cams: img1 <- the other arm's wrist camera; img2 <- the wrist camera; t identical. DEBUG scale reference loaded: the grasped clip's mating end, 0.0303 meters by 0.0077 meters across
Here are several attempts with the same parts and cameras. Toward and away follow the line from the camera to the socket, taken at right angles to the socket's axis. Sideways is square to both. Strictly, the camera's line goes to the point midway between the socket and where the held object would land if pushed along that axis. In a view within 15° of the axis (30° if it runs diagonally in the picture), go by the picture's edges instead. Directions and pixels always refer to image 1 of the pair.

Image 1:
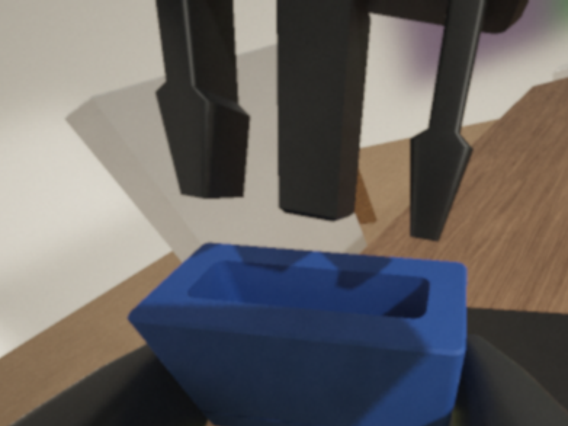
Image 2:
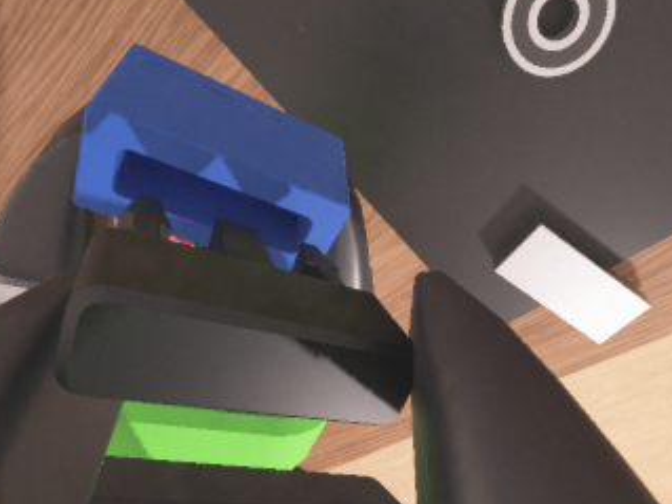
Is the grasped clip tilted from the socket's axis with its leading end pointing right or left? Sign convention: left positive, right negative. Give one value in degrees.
14

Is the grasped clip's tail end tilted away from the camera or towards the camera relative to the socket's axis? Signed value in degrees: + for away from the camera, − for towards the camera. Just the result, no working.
17

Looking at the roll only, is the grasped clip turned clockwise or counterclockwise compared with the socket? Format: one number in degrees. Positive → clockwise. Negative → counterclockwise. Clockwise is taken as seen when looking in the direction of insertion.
0

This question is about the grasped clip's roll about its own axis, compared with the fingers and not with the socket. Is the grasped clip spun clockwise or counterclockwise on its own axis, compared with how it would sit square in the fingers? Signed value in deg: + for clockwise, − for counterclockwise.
25

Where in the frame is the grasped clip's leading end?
(319, 215)

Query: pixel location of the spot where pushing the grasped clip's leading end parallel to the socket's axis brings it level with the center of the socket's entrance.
(332, 285)

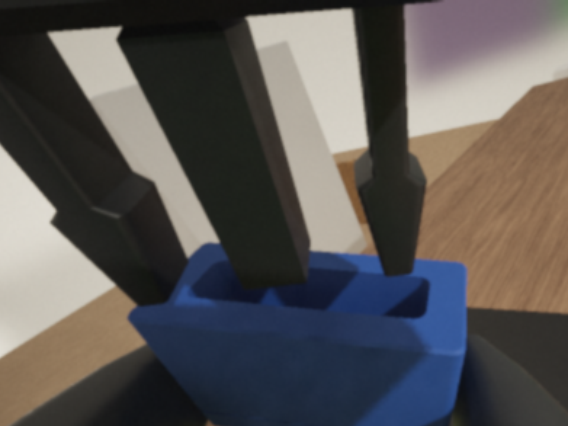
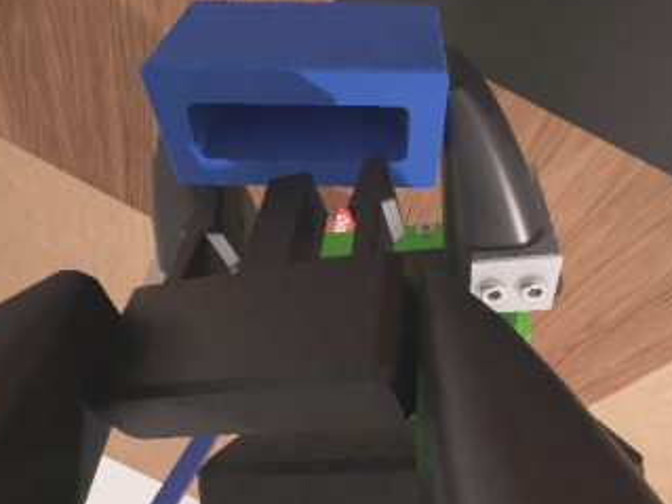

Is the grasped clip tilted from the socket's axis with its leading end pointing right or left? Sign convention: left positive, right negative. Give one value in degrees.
-3

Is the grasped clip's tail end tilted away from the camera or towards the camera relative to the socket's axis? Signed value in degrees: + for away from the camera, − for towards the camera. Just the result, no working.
0

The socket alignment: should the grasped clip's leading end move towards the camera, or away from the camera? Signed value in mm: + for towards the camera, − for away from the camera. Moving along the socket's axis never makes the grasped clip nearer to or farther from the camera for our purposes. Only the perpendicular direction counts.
-5.1

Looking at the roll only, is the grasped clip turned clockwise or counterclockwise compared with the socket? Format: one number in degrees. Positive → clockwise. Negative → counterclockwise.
-15

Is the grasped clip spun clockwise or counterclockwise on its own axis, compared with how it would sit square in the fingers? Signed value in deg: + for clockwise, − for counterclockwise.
-15

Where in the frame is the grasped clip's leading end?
(281, 267)

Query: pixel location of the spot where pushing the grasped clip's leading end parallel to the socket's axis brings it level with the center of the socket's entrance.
(296, 315)
